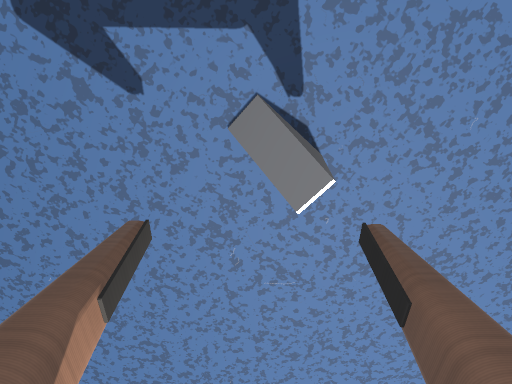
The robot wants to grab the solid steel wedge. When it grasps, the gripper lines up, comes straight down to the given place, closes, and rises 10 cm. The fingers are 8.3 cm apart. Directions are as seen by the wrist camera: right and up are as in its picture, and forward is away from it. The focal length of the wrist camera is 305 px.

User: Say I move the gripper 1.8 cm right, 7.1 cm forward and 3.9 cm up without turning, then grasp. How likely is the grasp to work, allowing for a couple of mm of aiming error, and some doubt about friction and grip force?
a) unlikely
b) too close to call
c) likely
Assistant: b
